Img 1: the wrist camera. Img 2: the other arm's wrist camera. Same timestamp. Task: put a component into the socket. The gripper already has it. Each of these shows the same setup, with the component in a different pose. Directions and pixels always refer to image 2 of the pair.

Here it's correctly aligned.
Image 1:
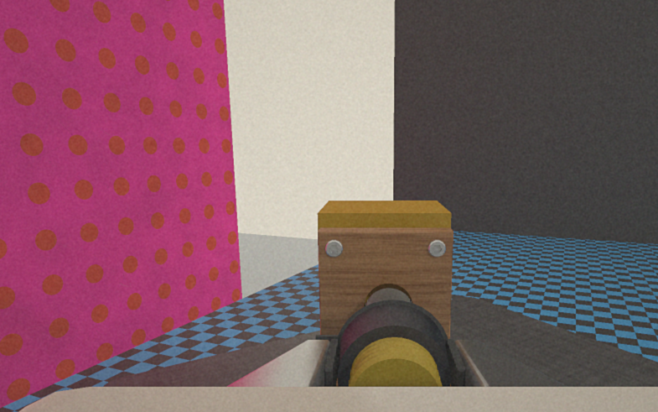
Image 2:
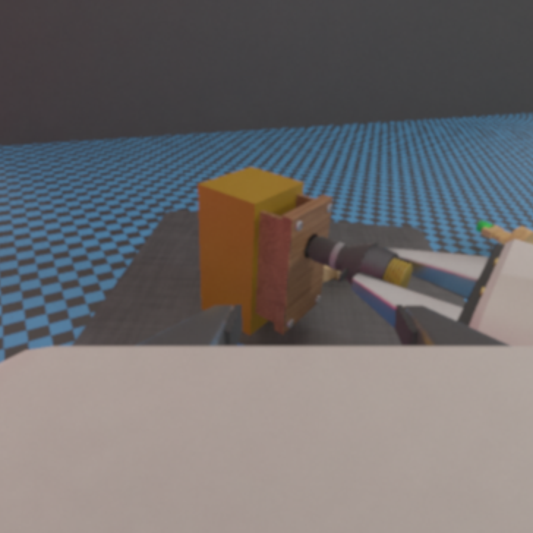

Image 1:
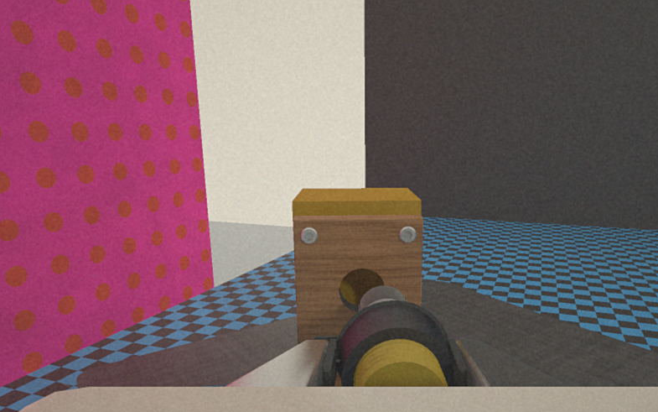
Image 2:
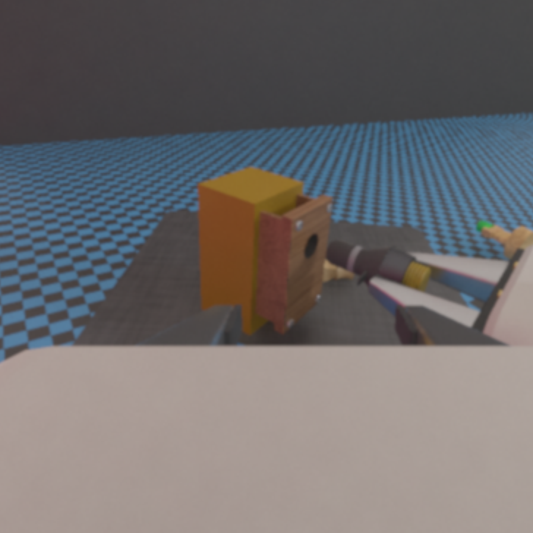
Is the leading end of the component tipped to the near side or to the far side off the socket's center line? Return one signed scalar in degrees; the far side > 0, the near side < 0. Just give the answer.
0.0
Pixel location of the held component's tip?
[331, 250]
